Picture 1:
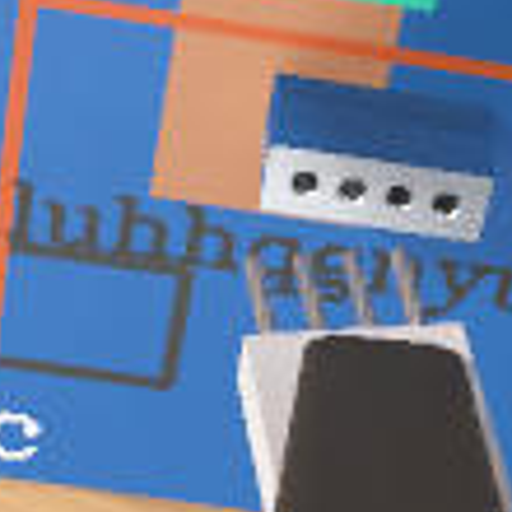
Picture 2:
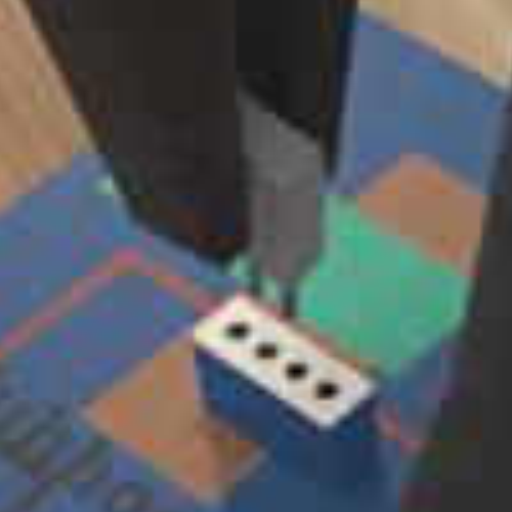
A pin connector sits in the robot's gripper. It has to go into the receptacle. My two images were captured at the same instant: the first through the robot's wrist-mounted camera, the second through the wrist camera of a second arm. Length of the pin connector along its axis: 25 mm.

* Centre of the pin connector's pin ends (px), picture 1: (326, 257)
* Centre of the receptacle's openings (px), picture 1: (375, 194)
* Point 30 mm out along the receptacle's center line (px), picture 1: (376, 477)
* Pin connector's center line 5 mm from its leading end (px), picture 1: (339, 309)
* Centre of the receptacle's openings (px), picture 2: (281, 360)
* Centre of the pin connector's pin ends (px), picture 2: (240, 278)
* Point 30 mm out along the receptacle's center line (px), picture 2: (246, 98)
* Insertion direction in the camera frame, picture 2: [0.02, 0.72, 0.69]
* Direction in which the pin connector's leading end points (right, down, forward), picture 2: [-0.07, 0.54, 0.84]
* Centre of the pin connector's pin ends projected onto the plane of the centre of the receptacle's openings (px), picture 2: (249, 343)
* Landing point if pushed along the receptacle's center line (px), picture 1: (327, 191)
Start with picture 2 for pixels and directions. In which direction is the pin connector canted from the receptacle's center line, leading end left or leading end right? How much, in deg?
Left, 3°
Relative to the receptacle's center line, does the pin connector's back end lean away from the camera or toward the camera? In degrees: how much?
Toward, 14°
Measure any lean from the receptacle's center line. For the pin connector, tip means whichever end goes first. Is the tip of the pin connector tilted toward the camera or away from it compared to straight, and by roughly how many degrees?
Away from the camera, 14°
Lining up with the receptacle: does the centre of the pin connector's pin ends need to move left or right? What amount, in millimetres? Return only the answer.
Right, 2.5 mm
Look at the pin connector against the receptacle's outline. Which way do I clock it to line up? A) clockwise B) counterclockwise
A
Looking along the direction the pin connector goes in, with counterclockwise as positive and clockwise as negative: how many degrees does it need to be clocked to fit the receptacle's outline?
-3°
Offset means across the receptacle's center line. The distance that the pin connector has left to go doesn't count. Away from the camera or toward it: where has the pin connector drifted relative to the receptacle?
Away from it
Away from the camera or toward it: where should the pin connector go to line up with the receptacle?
Toward it
